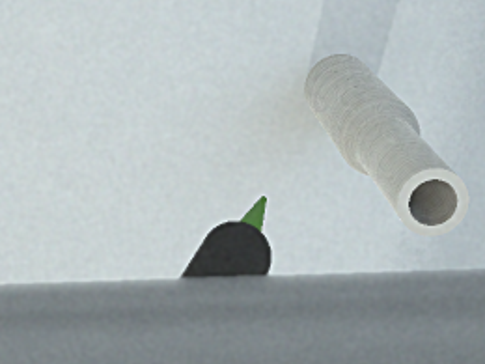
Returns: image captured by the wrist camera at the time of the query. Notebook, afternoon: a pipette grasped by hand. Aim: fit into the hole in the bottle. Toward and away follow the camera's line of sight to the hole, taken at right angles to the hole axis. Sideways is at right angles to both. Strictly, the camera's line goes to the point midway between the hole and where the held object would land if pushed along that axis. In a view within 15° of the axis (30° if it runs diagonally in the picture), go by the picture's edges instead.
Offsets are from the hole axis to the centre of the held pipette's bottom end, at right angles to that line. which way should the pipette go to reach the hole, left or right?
right

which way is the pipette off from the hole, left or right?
left

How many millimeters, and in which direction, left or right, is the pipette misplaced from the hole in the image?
26 mm, left

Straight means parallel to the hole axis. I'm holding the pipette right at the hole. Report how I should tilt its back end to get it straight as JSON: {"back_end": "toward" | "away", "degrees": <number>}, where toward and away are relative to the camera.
{"back_end": "away", "degrees": 13}

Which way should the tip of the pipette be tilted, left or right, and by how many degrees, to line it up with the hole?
Left, 6 degrees

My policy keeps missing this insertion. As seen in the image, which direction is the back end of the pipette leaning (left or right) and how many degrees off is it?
Left, 6 degrees

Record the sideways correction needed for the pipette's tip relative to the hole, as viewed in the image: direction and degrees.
Left, 6°

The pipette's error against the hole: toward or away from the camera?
Toward

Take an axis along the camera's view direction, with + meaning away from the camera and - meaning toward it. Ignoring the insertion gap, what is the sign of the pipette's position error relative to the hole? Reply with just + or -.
-
